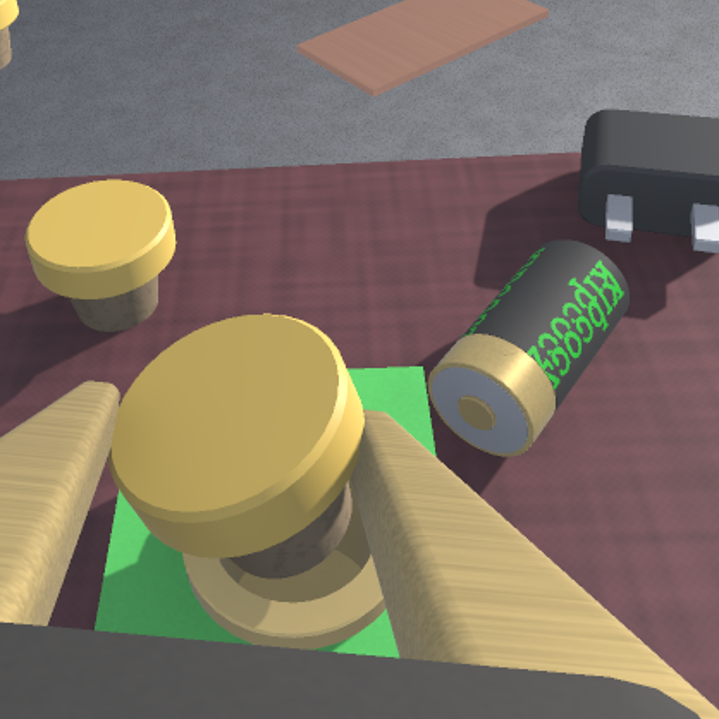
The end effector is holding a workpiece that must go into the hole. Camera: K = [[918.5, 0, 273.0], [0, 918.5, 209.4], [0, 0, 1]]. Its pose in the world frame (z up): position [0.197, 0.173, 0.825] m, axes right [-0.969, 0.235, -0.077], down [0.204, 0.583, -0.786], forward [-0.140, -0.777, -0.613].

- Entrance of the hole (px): [294, 524]
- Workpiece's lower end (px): [286, 514]
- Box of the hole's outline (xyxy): [212, 456, 376, 602]
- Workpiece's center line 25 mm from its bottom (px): [232, 421]
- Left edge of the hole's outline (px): [212, 534]
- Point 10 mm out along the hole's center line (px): [290, 488]
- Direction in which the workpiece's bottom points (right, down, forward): [0.33, 0.75, 0.57]
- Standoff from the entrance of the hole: 4.0 mm
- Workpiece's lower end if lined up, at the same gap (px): [292, 510]
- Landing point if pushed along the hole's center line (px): [287, 528]

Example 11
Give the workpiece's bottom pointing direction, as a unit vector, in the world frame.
[-0.25, 0.07, -0.97]

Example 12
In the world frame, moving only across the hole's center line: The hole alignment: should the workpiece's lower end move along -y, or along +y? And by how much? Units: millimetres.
-y, 0.5 mm

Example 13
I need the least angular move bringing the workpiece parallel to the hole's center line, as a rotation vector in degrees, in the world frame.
[-4, -14, 0]

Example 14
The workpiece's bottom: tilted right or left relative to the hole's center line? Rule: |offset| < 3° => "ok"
Right

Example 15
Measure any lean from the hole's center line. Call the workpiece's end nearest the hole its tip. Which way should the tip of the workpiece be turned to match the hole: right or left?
Left

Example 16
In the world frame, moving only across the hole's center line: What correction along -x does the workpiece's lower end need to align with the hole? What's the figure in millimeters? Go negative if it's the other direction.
+1.3

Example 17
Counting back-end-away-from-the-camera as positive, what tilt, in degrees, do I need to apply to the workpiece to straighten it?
-1.9 degrees

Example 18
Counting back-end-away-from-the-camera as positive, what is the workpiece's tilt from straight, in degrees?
1.9 degrees
